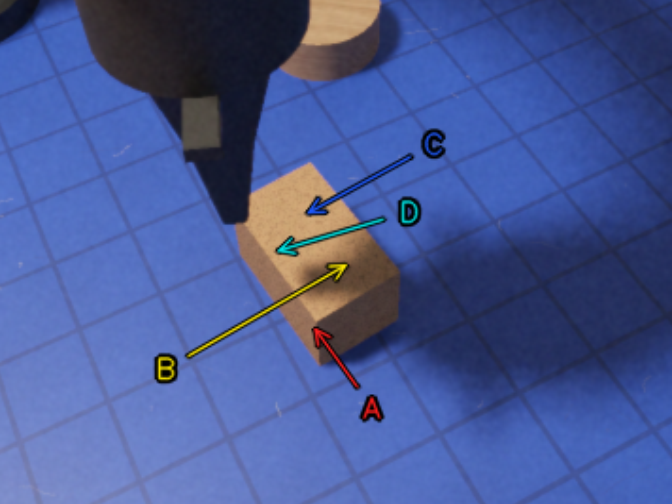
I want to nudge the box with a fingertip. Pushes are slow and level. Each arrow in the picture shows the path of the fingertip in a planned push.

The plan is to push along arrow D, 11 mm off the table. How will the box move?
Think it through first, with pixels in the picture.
The push goes from [383, 219] to [279, 250].
In the picture, it goes mostly left.
The center of mass is at [314, 262]. Projected to the push's height, it's at [315, 273].
The push's line passes above the center of mass.
Pushing left, above the center of mass, turns it counterclockwise.
Answer: It slides, and turns counterclockwise by about 45° (seen from above).
